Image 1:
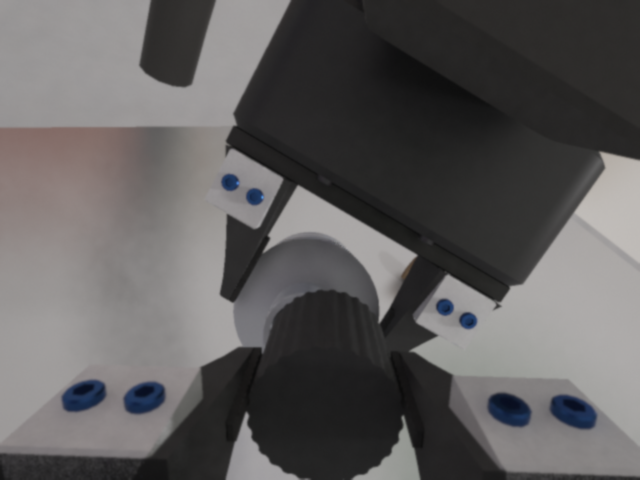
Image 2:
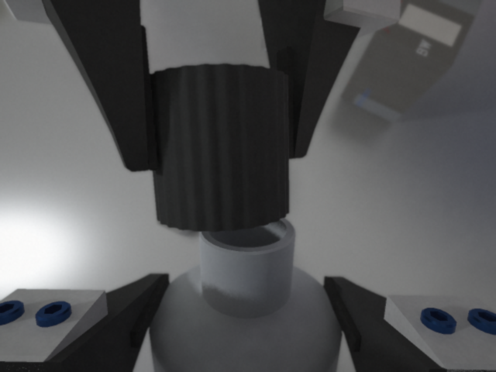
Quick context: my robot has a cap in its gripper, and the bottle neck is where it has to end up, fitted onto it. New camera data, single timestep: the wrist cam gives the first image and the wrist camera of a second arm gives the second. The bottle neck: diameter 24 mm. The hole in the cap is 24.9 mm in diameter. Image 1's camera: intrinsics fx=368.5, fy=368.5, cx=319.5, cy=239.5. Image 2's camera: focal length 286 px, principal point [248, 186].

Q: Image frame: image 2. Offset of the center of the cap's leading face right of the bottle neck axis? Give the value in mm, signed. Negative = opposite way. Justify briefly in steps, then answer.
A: Leading end at [224, 210], bottle neck at [247, 226]
Gap along the axis ≈ 5.6 mm
Pushed straight on, it lands at [224, 232]
Its miss has a component of 22.8 px left
Scale that way ≈ 4.07 px/mm
Offset = 22.8 / 4.07 = 5.6 mm
Final answer: -5.6
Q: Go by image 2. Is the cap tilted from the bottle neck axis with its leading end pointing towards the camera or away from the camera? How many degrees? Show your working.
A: If it were straight, the cap would be seen about 66° from end-on
It's seen about 76° from end-on
Its back end leans 76 - 66 = 10° away from the camera, so its leading end points towards the camera
Final answer: Towards, 10°
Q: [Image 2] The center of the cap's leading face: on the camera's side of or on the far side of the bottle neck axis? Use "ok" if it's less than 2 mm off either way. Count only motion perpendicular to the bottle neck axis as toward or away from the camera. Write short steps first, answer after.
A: Image 2: leading end at [224, 210], bottle neck at [247, 226]
Image 1: leading end at [326, 342], bottle neck at [303, 335]
Let g be the gap along the axis, d the offset away from image 2's camera, and s the offset to the right in image 2
s ≈ -5.6 mm
In image 2 it looks 3.6 mm out along the axis: 0.89 g + 0.45 d + 0.02 s = 3.6
In image 1 it looks 1.3 mm out along the axis: 0.31 g + 0.88 d - 0.35 s = 1.3
Solving: g = 5.5 mm, d = -2.7 mm
Final answer: Camera's side
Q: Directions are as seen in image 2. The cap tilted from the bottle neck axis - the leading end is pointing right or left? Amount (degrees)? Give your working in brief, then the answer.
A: Leading end at [224, 210]
20 mm back along its center line: [219, 123]
If it were straight, that would be at [223, 124]
The difference has a component of 4.3 px left
At about 4.62 px/mm, that's 4.3 / 4.62 = 0.9 mm
Its back end leans asin(0.9 / 20) = 3° that way, so its leading end points right
Final answer: Right, 3°
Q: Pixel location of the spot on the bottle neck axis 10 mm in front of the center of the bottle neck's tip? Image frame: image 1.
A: [302, 347]
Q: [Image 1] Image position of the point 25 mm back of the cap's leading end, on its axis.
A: [325, 404]
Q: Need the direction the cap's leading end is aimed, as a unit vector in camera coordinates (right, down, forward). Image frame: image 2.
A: [0.04, 0.99, 0.17]
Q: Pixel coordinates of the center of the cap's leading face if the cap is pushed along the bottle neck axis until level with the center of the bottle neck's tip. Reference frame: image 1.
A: [325, 335]
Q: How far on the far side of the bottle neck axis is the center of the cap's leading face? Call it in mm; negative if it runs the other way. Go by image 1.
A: 0.1
